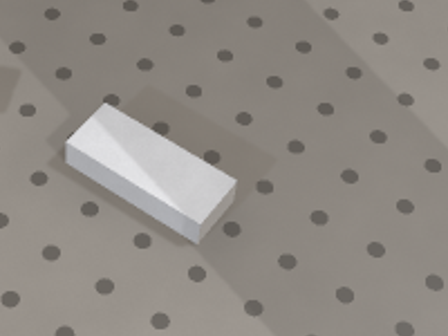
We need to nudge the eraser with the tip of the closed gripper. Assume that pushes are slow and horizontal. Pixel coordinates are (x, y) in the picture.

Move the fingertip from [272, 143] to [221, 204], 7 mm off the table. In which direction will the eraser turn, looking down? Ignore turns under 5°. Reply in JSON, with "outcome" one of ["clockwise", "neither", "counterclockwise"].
{"outcome": "clockwise"}
